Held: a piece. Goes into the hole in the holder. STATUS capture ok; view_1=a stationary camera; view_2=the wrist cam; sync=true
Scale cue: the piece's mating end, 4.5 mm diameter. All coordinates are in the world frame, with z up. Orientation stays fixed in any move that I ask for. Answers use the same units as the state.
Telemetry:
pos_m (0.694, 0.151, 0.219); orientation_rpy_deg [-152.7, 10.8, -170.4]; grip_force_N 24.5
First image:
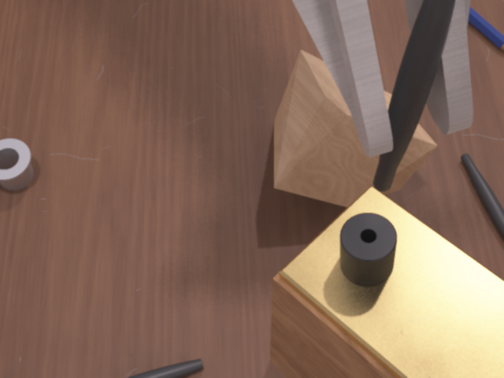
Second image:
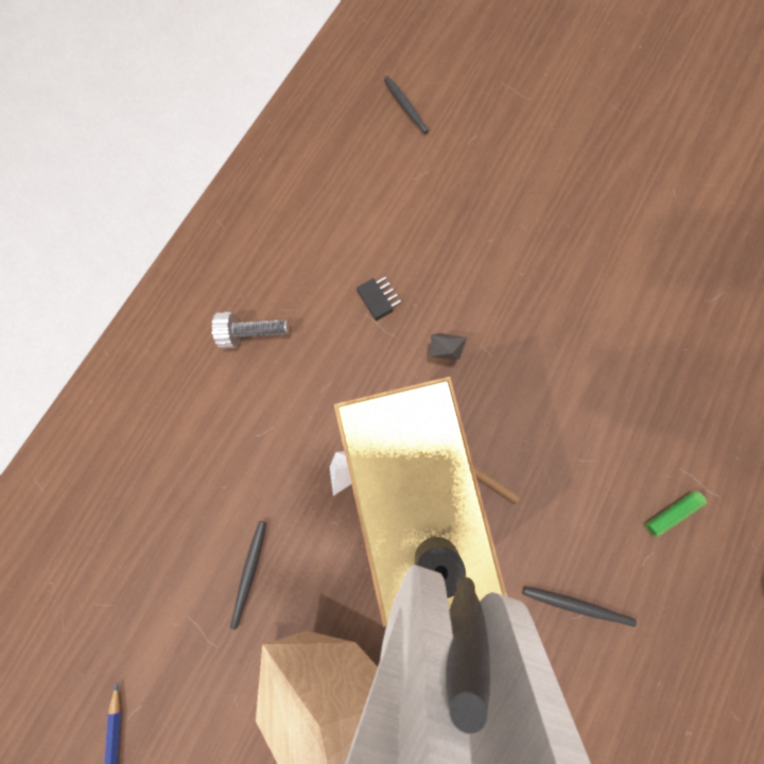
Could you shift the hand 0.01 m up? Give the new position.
(0.694, 0.151, 0.229)
